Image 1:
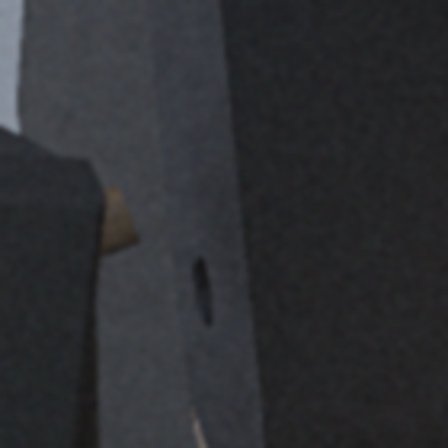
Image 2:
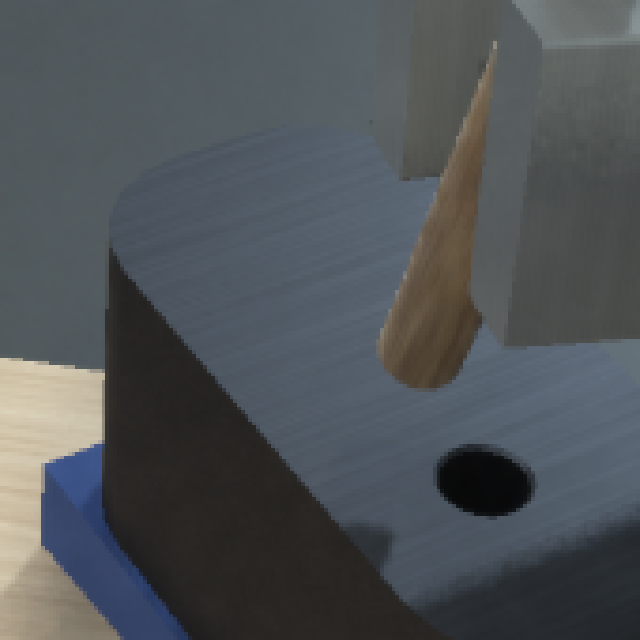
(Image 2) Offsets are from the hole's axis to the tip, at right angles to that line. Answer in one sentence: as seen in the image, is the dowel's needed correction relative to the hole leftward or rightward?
Its needed correction is rightward.
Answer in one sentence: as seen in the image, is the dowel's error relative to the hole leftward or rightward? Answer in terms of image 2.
Its error is leftward.
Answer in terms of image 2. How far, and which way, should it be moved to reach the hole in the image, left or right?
7.4 mm right
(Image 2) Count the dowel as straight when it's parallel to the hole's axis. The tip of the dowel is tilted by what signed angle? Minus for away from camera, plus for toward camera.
-15°
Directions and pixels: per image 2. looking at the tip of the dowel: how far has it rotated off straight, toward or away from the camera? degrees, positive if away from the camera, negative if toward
+15°
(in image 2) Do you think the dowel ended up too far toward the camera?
No
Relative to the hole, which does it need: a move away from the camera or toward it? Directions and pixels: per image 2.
toward
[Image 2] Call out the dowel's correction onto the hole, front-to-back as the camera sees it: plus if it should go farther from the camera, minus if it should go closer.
-5.9 mm
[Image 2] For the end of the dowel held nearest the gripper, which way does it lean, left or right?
right
